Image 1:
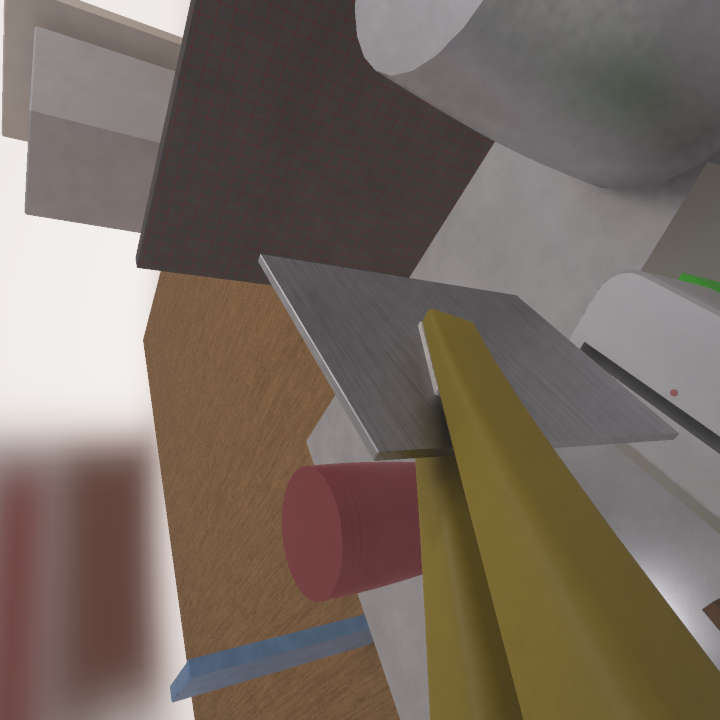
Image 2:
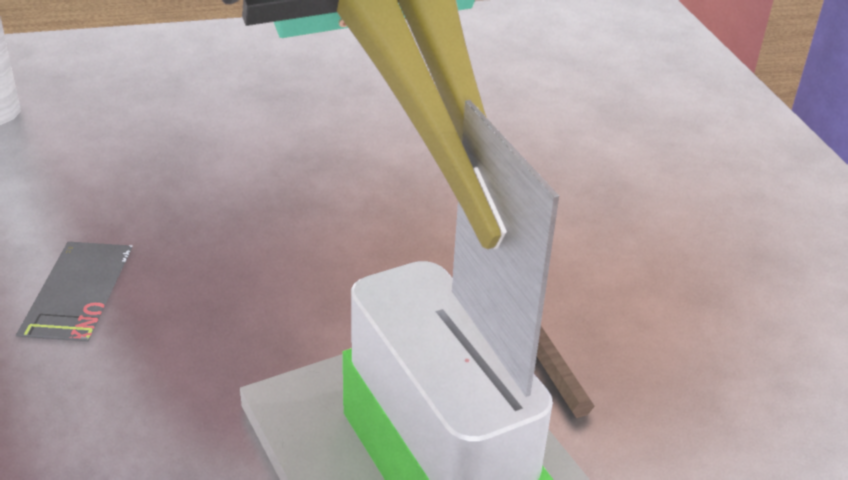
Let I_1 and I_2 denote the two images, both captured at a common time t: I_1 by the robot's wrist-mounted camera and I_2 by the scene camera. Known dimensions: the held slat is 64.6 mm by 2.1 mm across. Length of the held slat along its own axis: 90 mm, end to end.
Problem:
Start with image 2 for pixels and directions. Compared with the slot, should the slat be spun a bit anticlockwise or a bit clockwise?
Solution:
anticlockwise

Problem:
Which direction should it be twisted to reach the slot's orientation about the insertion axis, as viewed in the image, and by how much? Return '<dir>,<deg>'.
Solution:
counterclockwise,4

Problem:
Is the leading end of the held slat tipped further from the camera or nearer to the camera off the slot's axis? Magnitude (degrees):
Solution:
0°

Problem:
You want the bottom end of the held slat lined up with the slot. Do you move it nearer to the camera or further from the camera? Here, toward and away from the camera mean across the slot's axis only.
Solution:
further

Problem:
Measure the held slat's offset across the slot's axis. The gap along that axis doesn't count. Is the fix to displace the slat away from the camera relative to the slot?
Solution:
Yes
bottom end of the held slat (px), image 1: (584, 357)
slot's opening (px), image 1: (664, 405)
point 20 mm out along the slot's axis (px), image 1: (626, 406)
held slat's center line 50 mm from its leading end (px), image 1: (455, 347)
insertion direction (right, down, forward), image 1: [0.84, 0.05, 0.53]
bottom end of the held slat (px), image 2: (488, 340)
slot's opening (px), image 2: (476, 357)
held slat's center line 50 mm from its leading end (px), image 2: (499, 239)
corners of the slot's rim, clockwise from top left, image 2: (434, 311), (442, 308), (523, 408), (515, 411)
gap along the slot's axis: 24.8 mm
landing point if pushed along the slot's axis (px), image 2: (484, 385)
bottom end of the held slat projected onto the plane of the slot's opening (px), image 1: (632, 360)

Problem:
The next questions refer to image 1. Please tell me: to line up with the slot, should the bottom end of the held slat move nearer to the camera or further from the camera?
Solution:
nearer
